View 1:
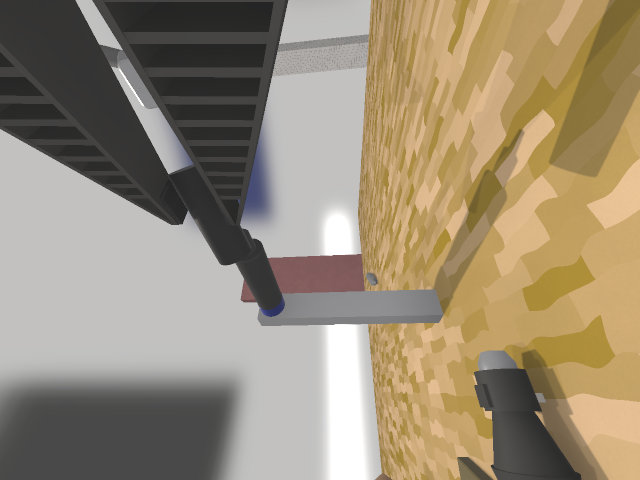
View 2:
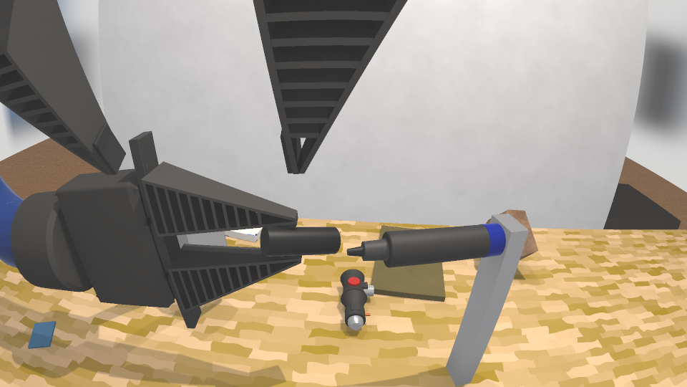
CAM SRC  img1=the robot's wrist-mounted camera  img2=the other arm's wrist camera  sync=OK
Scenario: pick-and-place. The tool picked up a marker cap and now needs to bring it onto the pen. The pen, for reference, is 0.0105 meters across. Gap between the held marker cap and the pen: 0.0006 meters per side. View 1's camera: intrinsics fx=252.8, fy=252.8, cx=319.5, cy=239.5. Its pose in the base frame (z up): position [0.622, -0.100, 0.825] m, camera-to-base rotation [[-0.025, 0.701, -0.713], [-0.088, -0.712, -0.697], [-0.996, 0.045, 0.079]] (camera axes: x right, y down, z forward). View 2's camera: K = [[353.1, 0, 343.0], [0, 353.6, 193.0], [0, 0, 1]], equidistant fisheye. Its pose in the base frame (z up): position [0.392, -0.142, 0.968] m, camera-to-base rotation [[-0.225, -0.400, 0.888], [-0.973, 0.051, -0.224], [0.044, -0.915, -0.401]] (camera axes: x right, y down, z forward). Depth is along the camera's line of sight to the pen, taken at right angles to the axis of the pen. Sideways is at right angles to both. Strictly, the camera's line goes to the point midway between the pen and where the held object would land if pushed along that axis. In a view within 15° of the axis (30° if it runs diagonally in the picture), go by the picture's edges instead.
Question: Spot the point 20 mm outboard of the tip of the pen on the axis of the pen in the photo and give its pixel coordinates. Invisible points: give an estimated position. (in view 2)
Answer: (305, 254)
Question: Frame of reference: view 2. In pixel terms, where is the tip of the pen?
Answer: (347, 252)
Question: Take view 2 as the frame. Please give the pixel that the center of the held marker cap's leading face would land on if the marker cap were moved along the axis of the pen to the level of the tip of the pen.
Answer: (339, 240)
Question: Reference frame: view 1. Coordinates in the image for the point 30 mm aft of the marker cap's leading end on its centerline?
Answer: (200, 190)
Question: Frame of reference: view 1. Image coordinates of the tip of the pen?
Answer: (235, 224)
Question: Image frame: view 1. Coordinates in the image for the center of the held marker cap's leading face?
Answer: (235, 255)
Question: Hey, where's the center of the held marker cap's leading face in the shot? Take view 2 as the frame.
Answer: (334, 240)
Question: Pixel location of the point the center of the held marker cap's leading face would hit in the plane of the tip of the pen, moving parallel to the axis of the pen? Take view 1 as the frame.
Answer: (237, 259)
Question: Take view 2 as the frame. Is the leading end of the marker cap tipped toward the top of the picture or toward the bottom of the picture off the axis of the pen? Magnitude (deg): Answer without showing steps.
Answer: down, 1°
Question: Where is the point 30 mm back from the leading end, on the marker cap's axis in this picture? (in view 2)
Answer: (281, 241)
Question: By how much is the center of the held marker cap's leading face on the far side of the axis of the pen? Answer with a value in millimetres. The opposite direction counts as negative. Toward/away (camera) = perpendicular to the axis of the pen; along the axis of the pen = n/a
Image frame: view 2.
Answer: 22.5
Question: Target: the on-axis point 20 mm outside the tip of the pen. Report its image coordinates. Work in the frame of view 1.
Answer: (220, 191)
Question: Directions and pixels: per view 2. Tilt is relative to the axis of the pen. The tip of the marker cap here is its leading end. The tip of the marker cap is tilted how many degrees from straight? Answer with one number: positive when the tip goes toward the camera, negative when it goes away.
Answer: -21°
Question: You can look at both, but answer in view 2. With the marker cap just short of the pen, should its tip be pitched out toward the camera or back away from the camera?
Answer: Out toward the camera
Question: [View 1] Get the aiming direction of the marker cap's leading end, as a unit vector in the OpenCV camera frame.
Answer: [0.29, 0.84, 0.46]
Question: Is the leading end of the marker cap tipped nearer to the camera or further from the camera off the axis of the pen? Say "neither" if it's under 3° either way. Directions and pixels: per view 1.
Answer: nearer
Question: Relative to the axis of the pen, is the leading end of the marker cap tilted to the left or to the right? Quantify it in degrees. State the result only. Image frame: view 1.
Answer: right, 1°
